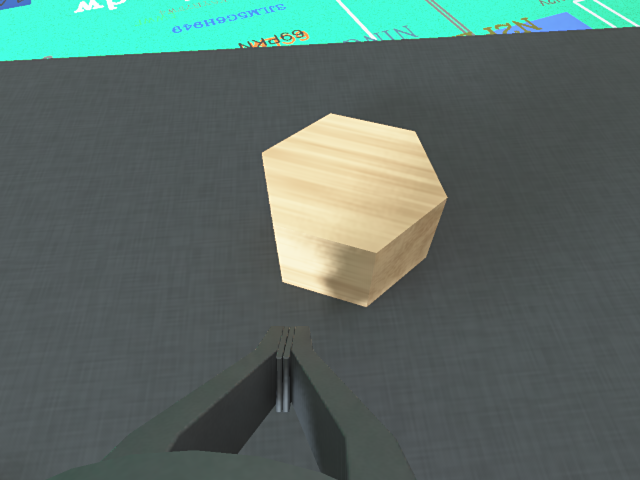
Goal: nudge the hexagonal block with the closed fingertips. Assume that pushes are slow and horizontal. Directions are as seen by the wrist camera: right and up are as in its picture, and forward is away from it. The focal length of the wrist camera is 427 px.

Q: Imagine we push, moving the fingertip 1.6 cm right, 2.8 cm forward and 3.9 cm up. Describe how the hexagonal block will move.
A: It slides along with almost no turn.

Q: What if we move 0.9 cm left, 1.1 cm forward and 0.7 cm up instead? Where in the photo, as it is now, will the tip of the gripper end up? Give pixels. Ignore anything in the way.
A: (266, 320)

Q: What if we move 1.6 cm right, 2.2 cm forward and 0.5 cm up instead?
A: (337, 321)
